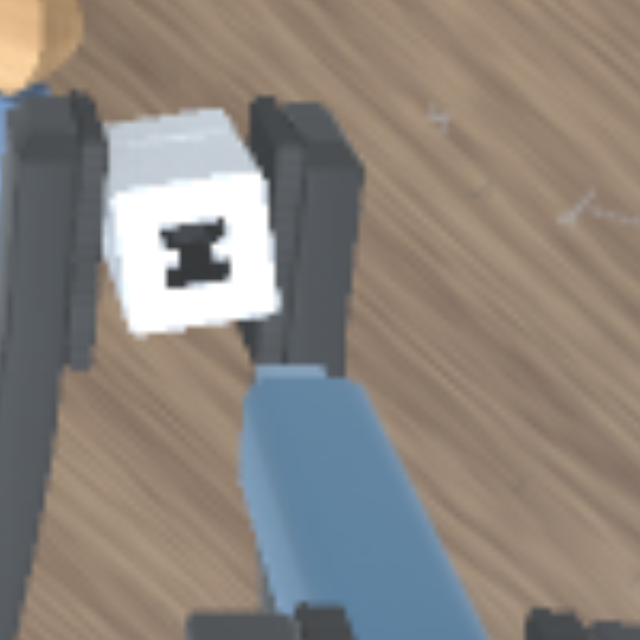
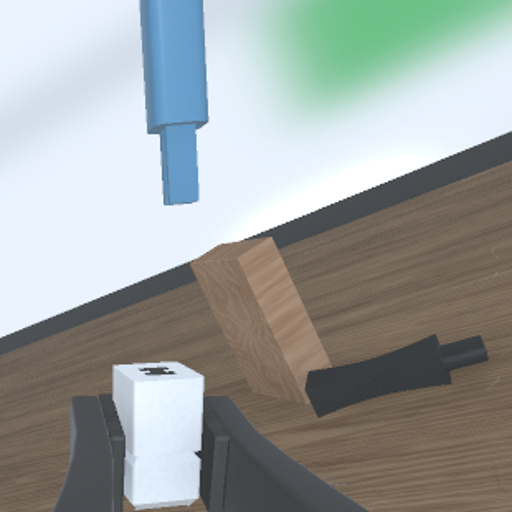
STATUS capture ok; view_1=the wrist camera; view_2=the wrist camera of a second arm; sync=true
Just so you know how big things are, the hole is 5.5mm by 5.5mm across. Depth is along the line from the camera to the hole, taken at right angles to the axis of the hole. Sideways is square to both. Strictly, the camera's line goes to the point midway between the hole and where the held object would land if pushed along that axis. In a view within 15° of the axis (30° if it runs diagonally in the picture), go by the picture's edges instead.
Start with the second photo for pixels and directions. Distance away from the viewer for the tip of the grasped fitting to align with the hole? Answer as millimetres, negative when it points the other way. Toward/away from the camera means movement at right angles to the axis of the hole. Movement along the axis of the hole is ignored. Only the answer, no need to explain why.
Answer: 1.4

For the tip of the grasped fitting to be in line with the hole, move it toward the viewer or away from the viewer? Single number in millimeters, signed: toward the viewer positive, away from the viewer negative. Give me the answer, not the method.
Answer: -1.4

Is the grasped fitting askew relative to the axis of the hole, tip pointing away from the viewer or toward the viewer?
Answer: Toward

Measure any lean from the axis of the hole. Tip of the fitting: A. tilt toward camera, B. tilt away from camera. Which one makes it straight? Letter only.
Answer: B

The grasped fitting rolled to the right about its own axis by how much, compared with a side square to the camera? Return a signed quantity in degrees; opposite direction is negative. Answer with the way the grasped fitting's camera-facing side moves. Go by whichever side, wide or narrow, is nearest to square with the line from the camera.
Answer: 14

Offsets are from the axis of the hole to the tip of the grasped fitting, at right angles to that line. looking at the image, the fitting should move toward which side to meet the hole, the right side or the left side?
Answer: the left side

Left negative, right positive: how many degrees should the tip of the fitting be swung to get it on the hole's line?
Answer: -5°
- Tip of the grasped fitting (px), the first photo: (286,394)
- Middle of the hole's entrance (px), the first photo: (196,253)
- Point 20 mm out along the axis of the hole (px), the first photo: (231,329)
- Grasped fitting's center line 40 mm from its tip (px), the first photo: (355,573)
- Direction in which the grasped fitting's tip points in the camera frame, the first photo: [0.03, -0.26, 0.96]
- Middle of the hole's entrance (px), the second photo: (156,371)
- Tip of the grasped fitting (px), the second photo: (181,203)
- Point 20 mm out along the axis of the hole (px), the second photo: (159,257)
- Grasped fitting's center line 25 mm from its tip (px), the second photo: (172,45)
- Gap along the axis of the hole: 29.1 mm
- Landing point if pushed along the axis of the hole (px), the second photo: (176,373)
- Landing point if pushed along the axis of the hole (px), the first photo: (229,277)

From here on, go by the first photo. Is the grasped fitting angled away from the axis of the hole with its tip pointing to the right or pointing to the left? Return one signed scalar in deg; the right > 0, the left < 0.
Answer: 1
